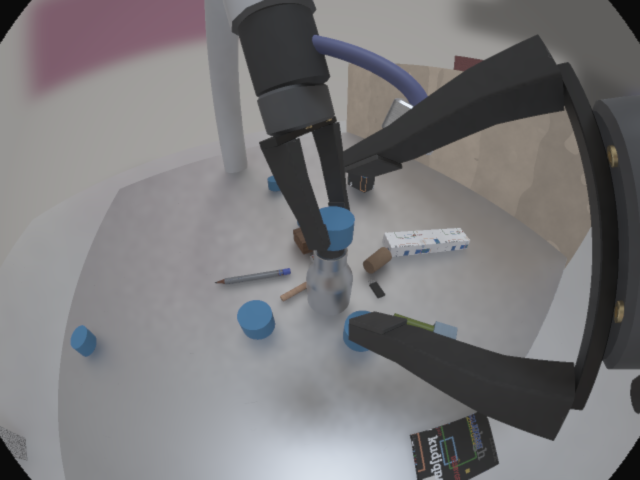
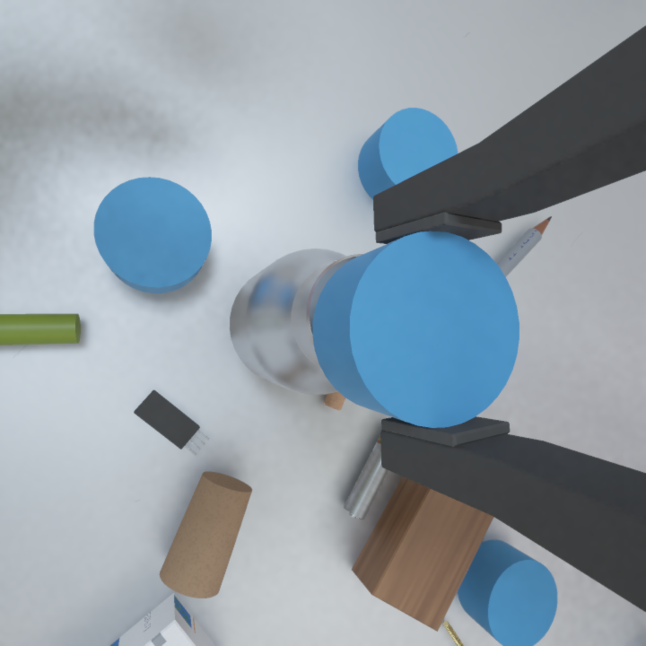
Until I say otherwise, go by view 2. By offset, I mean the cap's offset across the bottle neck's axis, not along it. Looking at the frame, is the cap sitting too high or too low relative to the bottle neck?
Too low
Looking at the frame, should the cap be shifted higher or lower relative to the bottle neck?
Higher
